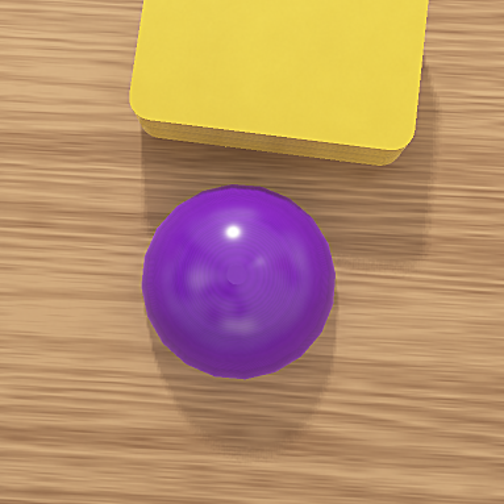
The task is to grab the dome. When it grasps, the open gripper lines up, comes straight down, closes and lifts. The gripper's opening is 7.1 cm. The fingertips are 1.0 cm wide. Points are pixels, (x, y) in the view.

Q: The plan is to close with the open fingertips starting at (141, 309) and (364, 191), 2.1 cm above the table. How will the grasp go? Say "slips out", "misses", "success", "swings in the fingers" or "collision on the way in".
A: slips out
